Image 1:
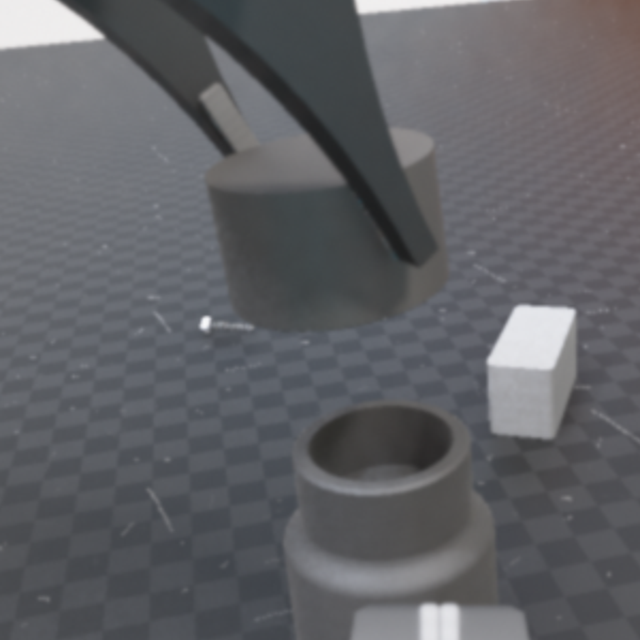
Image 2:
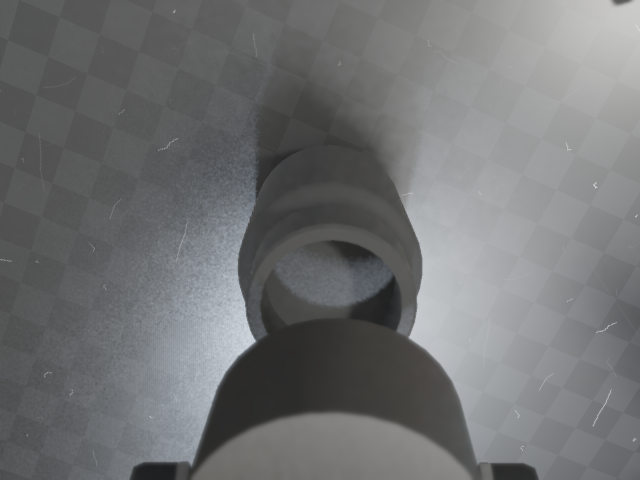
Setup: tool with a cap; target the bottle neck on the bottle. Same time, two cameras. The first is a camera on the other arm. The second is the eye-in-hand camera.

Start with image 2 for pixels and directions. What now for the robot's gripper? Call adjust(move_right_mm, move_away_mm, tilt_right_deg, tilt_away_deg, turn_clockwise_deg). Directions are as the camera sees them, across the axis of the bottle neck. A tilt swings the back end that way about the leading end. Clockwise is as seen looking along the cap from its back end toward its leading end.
adjust(-0.2, -6.3, 2, -3, 0)
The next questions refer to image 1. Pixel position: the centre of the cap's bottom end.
(340, 285)
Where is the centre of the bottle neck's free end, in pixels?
(380, 441)
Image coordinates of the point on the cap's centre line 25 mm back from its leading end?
(320, 164)
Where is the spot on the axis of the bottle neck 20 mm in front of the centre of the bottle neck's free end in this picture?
(373, 357)
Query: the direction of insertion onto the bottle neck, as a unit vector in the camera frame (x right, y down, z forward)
[0.07, 0.93, 0.36]
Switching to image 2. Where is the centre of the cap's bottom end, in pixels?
(336, 430)
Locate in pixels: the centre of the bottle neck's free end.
(331, 307)
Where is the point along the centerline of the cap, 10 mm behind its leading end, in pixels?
(335, 468)
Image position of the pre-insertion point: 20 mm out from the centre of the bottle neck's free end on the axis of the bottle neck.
(332, 349)
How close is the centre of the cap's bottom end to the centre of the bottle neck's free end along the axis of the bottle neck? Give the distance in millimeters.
38.3 mm
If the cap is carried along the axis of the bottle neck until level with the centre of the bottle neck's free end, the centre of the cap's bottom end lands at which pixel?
(333, 333)
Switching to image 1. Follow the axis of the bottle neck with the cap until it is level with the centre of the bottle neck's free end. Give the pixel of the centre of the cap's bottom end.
(357, 452)
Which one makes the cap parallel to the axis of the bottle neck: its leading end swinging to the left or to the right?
Left
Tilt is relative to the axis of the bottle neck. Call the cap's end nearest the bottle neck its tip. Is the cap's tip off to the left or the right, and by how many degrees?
The right, 3°
